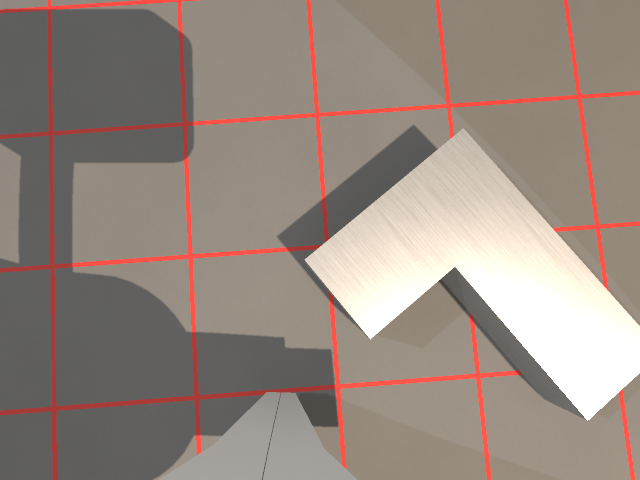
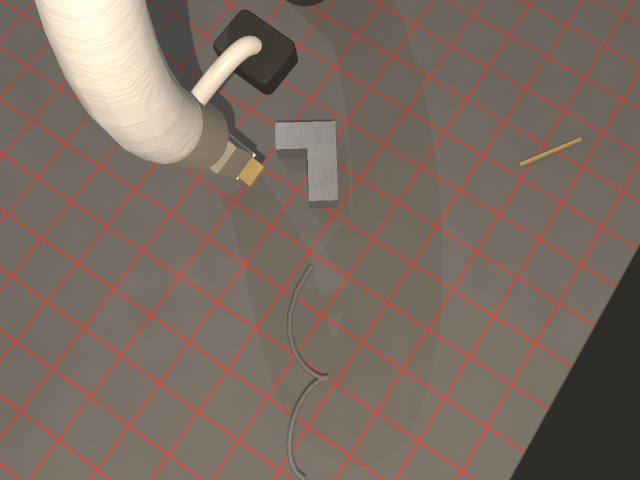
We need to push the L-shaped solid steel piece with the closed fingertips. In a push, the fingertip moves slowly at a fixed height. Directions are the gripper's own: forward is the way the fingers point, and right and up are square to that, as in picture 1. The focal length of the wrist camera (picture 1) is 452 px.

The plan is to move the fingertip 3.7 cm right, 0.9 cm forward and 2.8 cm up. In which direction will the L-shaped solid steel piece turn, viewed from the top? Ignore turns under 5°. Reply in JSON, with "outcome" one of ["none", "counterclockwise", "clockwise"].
{"outcome": "none"}

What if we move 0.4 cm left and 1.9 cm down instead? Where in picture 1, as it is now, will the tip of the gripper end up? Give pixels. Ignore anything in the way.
(267, 458)

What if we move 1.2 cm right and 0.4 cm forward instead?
(322, 398)

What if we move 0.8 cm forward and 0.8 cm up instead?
(283, 366)
